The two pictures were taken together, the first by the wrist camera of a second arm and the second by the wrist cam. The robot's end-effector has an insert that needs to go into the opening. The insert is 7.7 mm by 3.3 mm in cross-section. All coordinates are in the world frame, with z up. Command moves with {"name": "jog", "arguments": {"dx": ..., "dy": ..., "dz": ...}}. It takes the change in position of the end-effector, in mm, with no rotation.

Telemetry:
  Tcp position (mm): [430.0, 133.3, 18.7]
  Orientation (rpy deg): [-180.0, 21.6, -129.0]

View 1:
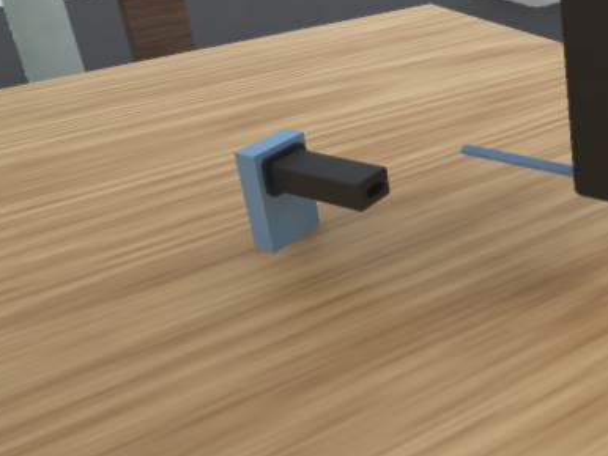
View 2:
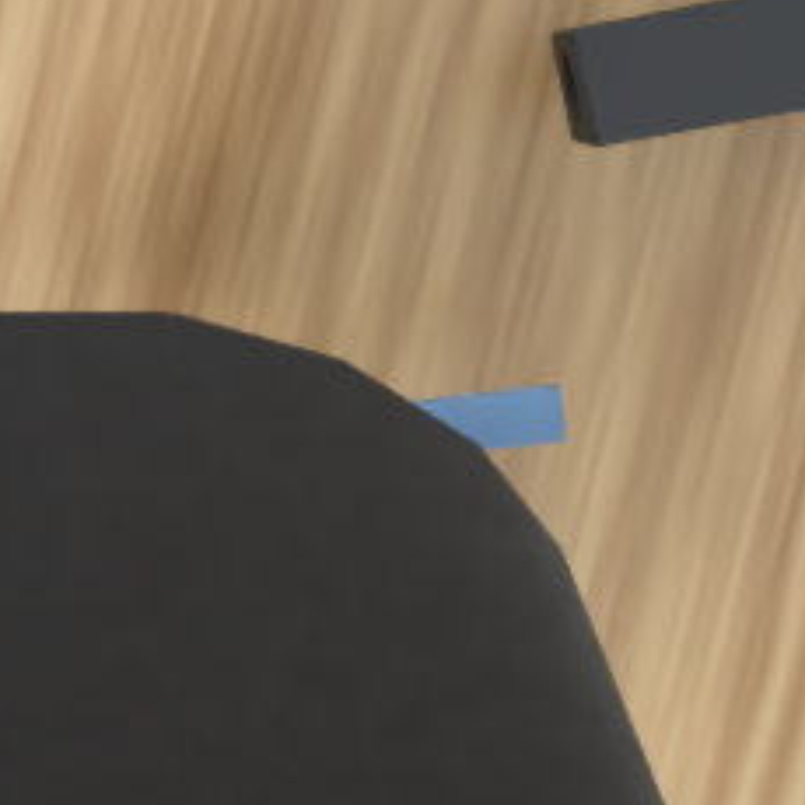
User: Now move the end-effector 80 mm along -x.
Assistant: {"name": "jog", "arguments": {"dx": -80.0, "dy": 0.0, "dz": 0.0}}
